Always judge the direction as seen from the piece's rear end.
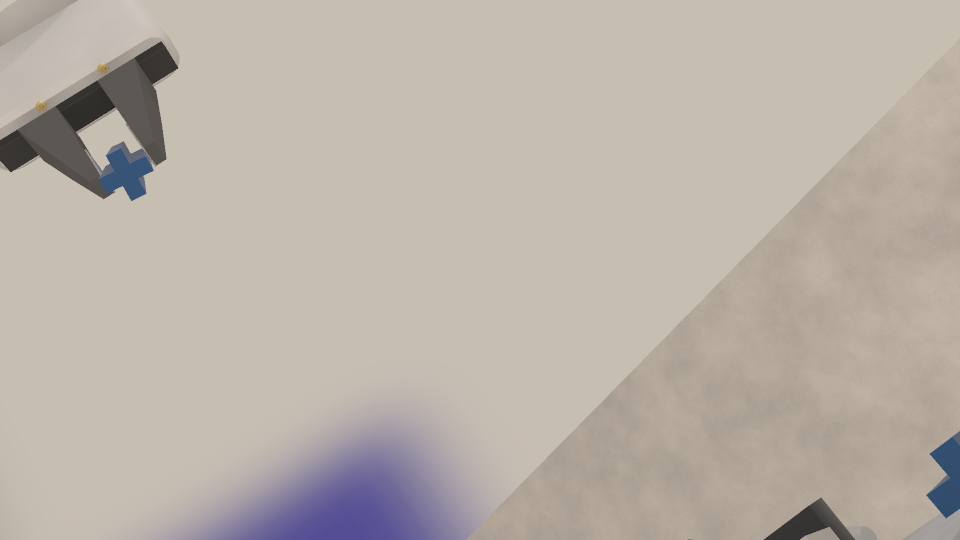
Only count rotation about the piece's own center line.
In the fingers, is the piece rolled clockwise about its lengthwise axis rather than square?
no
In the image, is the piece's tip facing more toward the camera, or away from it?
toward
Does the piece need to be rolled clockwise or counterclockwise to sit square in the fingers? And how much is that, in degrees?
clockwise, 6°
